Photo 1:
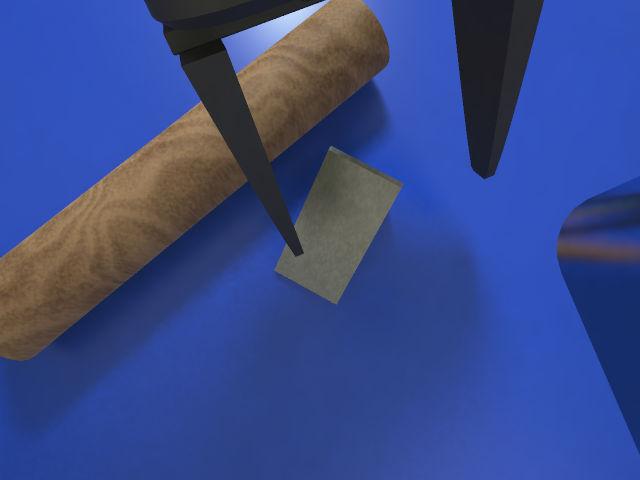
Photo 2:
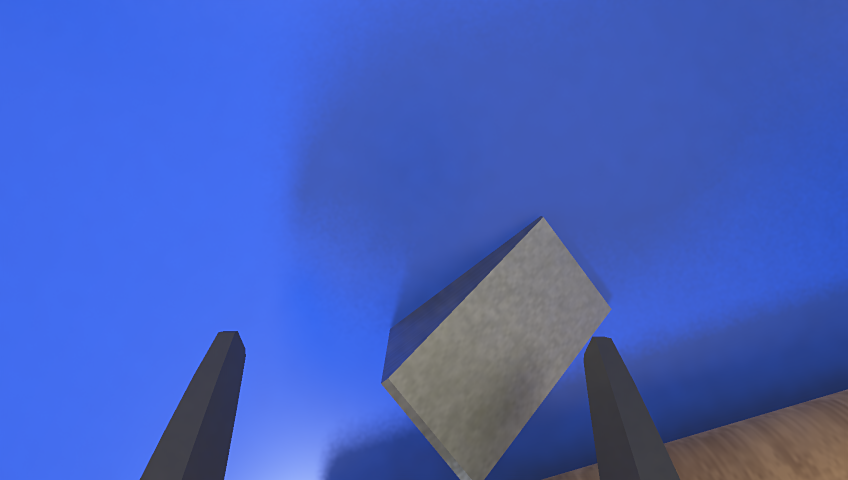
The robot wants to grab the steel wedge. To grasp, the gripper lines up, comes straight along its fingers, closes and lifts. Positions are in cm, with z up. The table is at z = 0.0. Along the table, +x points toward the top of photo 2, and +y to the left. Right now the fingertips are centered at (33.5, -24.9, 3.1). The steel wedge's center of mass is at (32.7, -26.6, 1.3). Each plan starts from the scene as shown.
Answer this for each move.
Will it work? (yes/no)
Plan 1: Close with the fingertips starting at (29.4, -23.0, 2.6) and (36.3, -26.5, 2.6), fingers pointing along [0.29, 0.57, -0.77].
no
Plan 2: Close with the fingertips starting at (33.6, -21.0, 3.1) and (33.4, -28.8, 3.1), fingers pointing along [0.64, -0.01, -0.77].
no
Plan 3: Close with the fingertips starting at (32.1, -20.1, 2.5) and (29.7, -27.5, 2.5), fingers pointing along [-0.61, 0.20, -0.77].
no
